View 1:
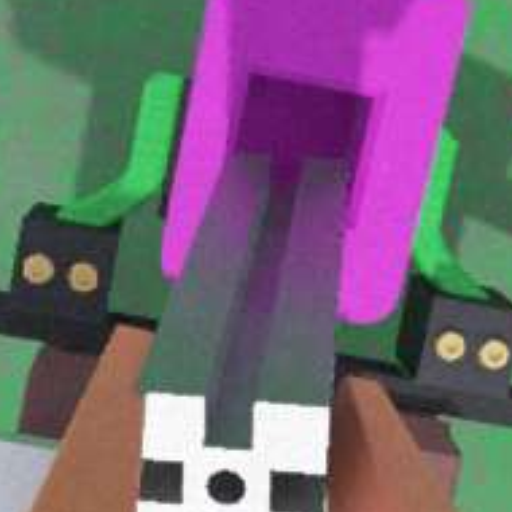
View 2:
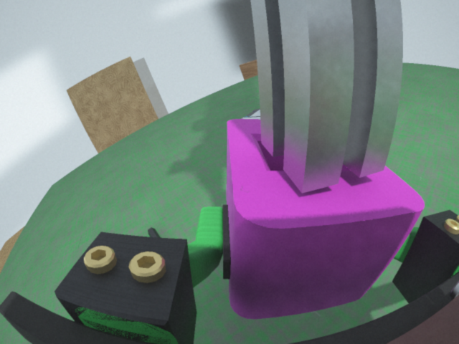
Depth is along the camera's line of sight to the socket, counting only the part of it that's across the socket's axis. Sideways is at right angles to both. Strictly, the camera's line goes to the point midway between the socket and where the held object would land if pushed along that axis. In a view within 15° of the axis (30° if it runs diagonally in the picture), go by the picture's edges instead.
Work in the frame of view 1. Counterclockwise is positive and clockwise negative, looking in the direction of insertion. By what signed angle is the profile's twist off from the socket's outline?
+9°

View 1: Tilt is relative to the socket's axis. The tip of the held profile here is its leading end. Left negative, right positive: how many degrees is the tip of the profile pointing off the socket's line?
7°

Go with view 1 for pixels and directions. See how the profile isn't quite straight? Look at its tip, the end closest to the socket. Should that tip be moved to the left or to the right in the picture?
Left

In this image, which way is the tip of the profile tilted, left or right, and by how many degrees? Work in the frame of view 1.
Right, 7 degrees

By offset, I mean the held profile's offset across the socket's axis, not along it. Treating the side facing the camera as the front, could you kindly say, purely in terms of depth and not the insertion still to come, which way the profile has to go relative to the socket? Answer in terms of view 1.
Toward the front

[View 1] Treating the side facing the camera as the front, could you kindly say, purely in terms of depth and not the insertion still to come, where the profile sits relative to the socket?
Behind it

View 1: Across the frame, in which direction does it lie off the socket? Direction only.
left

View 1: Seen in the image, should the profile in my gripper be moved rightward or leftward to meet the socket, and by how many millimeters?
Rightward, 4.7 mm

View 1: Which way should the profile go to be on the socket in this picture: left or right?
right

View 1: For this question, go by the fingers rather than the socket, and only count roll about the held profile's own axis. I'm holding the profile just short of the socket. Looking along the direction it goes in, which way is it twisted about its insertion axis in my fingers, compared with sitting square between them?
Counterclockwise

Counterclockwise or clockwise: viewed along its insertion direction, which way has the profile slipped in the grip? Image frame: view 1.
It has slipped counterclockwise in the grip.

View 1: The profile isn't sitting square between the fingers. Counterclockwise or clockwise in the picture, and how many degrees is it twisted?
Counterclockwise, 12°
